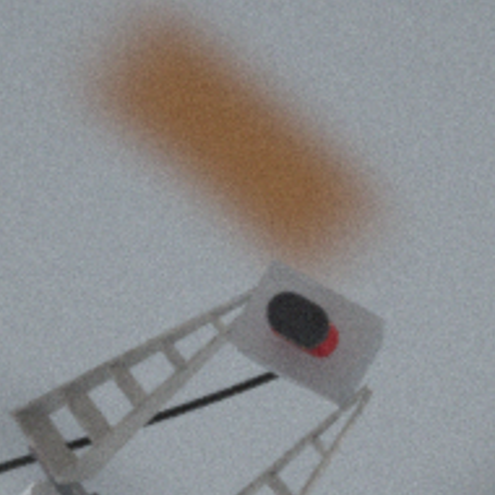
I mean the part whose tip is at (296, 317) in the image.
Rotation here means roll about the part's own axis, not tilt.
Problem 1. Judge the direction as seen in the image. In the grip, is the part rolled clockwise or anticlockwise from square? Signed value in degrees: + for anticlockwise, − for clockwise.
20

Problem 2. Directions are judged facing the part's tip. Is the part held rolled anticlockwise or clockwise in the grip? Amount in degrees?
Anticlockwise, 20°

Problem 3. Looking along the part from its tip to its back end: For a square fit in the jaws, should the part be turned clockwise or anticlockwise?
Clockwise

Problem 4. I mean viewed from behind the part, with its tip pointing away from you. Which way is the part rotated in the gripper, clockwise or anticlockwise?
Clockwise
